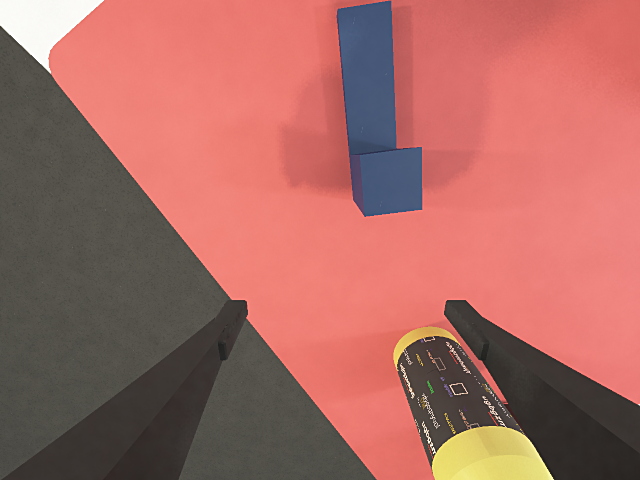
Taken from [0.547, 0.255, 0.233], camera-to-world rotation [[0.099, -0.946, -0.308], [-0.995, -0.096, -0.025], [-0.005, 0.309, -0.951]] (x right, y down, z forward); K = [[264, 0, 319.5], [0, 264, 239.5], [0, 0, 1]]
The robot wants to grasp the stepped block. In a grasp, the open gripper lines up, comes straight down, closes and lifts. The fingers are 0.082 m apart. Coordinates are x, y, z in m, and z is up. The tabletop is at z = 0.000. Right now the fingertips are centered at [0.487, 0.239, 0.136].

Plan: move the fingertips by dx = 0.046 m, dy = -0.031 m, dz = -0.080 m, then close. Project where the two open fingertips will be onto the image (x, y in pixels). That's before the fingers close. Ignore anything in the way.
[329, 183] and [454, 182]

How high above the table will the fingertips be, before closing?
0.056 m

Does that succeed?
Yes.

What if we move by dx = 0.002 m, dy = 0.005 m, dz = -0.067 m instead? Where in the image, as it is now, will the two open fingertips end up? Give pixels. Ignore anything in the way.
[266, 248] and [391, 247]

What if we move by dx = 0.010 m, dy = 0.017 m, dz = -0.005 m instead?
[211, 277] and [404, 277]

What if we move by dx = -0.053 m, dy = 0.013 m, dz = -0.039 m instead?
[241, 345] and [374, 345]

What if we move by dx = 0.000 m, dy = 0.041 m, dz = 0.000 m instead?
[149, 298] and [347, 298]
